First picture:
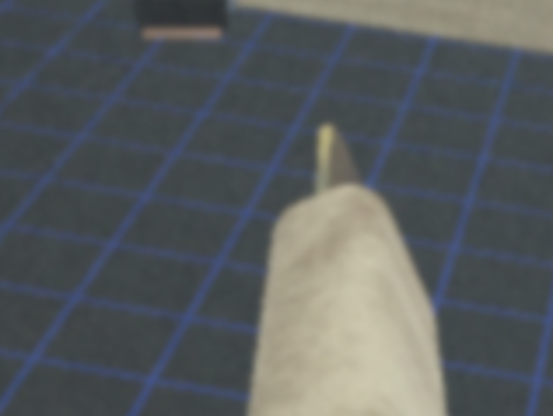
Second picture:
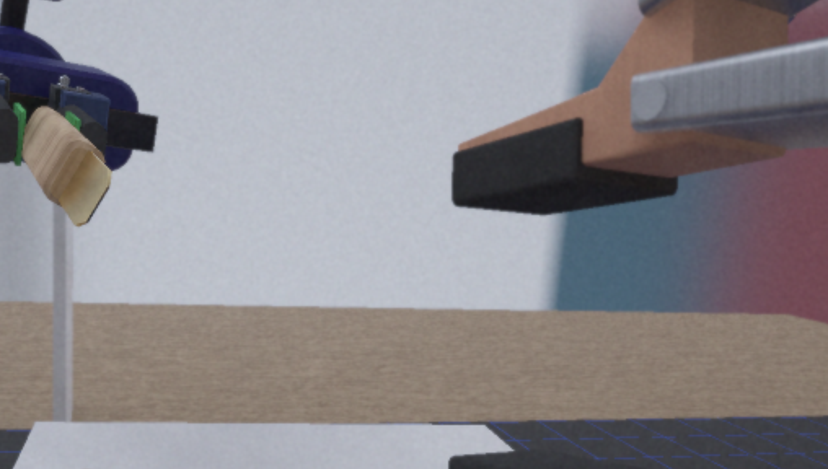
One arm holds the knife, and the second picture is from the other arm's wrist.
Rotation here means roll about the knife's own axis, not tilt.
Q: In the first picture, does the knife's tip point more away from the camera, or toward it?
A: away
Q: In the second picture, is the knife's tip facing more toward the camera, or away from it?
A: toward
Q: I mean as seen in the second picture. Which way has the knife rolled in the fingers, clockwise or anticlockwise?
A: clockwise
